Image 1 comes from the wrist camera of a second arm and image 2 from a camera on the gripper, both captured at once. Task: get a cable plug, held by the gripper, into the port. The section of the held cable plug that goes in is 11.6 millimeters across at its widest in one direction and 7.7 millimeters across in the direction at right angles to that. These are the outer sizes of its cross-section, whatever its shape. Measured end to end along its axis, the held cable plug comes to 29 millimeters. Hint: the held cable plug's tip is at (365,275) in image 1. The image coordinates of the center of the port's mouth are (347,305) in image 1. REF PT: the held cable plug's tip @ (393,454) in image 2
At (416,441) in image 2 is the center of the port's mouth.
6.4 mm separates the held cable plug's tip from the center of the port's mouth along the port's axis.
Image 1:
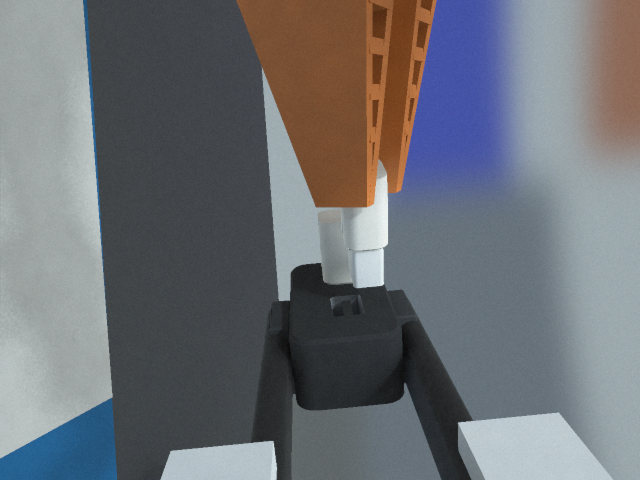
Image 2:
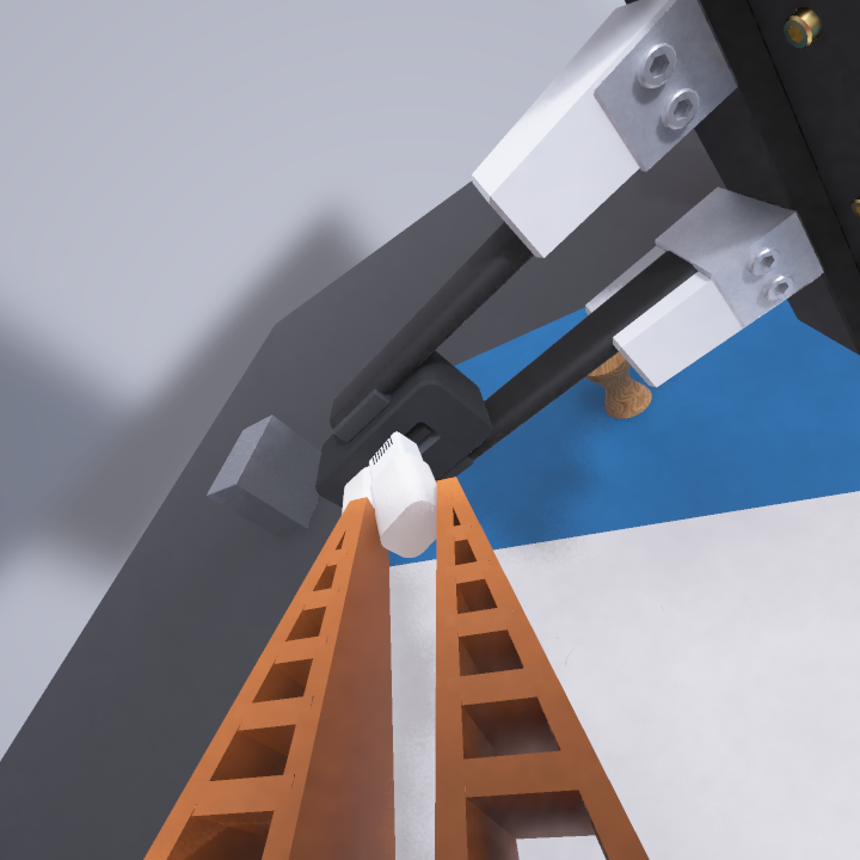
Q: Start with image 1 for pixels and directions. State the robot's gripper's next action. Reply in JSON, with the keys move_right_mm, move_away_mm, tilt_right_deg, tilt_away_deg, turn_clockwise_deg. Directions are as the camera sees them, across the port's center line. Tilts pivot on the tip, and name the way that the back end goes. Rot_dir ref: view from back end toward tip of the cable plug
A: {"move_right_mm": -5.3, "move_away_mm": -3.7, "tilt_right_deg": -1, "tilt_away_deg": 11, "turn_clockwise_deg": 1}
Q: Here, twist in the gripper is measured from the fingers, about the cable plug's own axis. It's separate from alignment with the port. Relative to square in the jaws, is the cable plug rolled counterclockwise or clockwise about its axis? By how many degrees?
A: 31 degrees counterclockwise
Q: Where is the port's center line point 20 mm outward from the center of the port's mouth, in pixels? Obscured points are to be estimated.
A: (341,230)
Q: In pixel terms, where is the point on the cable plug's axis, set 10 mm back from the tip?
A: (364,241)
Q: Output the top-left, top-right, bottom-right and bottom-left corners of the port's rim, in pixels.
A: (330,297), (359,294), (365,313), (333,316)
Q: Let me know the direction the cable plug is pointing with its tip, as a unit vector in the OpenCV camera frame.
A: [0.07, 0.87, 0.49]
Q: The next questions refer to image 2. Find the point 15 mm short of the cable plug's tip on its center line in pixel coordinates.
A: (403,488)
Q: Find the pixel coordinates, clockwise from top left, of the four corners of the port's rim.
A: (390,447), (420,420), (442,436), (412,461)
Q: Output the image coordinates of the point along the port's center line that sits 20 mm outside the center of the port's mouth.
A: (421,495)
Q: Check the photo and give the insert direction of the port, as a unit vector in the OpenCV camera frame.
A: [-0.05, -0.60, 0.80]
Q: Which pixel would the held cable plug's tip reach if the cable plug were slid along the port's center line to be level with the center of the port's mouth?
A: (392,438)
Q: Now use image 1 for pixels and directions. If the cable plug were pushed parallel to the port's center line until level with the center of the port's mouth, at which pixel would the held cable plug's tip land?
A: (367,297)
